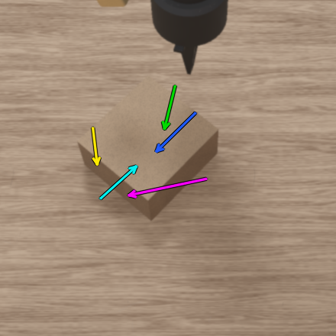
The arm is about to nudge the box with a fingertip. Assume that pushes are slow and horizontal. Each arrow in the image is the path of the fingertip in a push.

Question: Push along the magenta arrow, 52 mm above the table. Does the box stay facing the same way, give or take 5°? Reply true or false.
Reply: false
